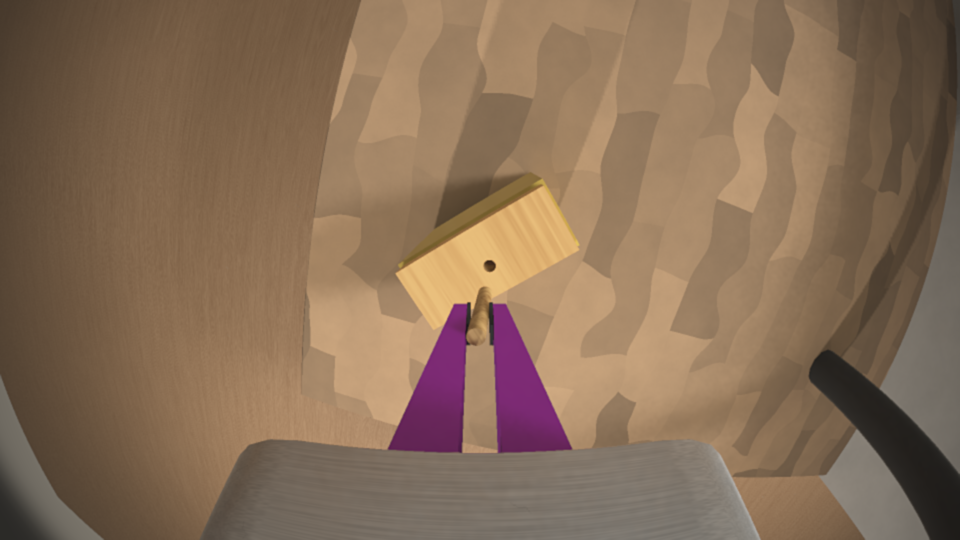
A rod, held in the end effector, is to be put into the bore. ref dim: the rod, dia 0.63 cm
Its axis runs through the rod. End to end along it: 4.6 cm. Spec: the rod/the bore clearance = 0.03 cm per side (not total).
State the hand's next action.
Move the rod 1.0 mm closer to the camera. Then slide it straight in.
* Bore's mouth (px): (489, 266)
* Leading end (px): (485, 293)
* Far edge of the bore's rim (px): (488, 272)
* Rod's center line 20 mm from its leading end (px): (481, 309)
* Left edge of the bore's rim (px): (483, 264)
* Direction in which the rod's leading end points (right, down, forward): [0.08, -0.25, 0.96]
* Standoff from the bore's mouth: 41.0 mm
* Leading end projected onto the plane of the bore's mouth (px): (489, 267)
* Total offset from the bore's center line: 1.0 mm
